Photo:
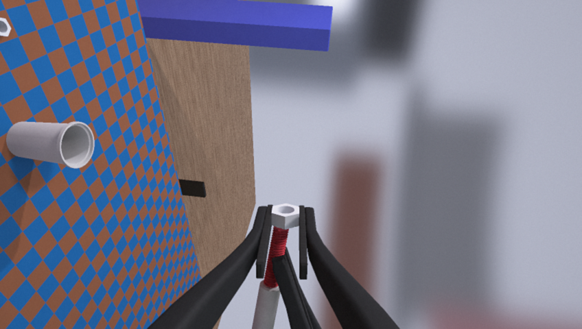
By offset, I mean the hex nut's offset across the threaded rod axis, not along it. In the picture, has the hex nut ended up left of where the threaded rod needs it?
No
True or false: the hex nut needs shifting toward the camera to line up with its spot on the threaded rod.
False
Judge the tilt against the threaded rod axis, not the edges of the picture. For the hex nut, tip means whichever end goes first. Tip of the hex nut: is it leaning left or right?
Right.
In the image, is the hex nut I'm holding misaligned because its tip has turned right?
Yes
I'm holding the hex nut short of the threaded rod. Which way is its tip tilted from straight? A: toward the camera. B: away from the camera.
B
